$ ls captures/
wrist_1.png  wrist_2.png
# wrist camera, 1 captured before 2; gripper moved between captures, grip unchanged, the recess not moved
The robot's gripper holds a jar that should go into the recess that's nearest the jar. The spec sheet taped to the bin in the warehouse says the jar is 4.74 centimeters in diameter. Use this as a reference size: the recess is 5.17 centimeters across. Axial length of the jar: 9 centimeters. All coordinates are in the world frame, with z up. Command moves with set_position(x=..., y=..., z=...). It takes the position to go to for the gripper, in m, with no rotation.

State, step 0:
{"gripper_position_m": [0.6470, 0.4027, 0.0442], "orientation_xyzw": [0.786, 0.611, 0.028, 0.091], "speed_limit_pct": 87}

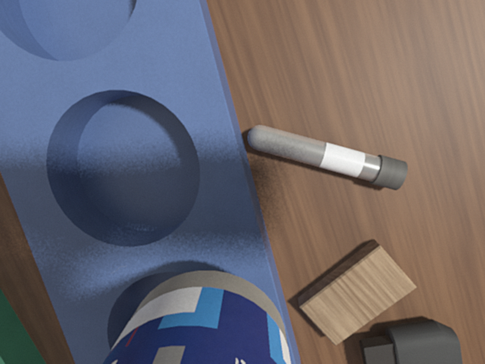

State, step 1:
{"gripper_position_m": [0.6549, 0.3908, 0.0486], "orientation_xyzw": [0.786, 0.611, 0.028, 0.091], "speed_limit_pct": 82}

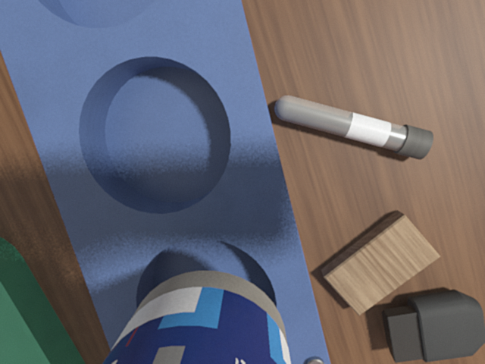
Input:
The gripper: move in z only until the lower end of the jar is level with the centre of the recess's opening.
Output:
set_position(x=0.6549, y=0.3908, z=0.0316)
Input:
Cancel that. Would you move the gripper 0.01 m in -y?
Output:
set_position(x=0.6549, y=0.3808, z=0.0486)
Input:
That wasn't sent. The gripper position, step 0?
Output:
[0.6470, 0.4027, 0.0442]
